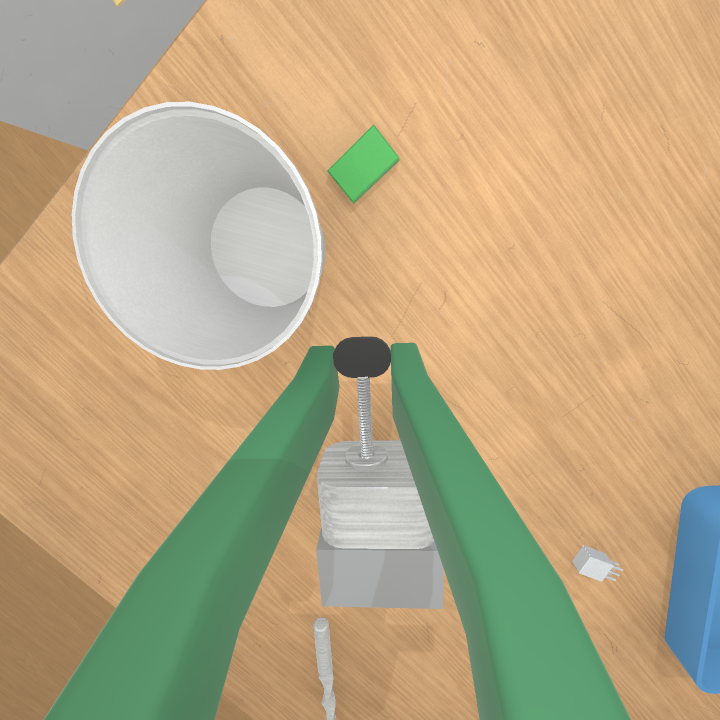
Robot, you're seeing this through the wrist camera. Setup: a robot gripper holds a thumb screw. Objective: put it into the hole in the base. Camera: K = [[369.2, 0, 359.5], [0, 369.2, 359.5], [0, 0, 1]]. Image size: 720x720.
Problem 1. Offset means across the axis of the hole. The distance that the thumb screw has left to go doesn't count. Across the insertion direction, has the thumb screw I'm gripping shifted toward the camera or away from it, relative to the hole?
It has shifted toward the camera.
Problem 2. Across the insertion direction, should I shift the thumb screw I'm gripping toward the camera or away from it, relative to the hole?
I should shift it away from the camera.
